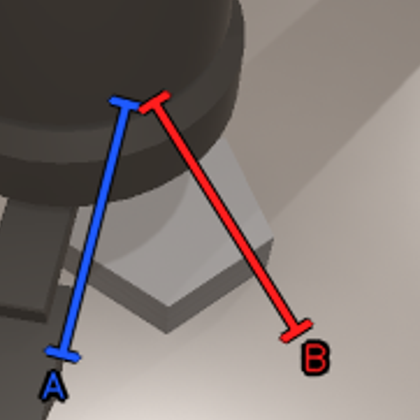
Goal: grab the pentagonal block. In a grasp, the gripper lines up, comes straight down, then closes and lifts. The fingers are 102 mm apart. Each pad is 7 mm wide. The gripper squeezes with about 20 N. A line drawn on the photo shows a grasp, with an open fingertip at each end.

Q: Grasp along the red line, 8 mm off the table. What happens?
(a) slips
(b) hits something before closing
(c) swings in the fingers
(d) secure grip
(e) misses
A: d
